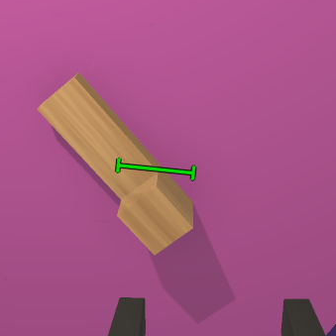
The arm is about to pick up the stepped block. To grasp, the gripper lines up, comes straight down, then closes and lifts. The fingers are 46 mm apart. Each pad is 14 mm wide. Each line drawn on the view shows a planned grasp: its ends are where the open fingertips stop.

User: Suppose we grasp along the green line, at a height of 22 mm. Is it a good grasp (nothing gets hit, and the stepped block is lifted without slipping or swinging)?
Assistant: No.
